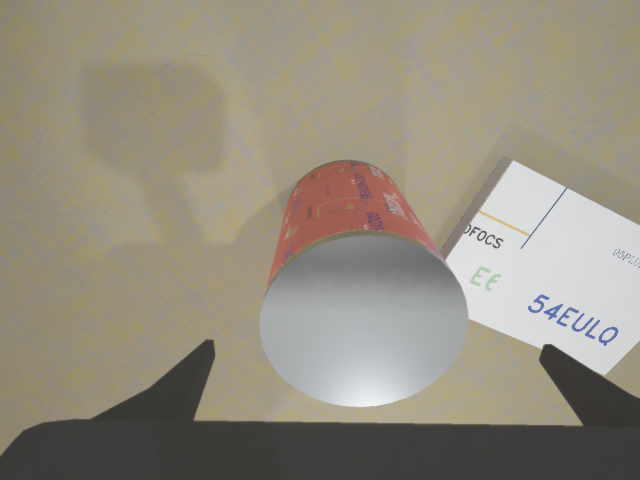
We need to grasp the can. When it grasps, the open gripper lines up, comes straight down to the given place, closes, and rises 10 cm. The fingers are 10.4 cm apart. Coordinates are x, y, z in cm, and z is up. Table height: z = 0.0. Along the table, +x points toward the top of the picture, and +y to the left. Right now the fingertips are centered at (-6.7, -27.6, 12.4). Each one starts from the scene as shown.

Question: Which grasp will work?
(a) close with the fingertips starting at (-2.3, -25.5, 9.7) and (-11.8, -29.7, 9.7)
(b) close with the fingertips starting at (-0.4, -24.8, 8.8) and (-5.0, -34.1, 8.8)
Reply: (a)
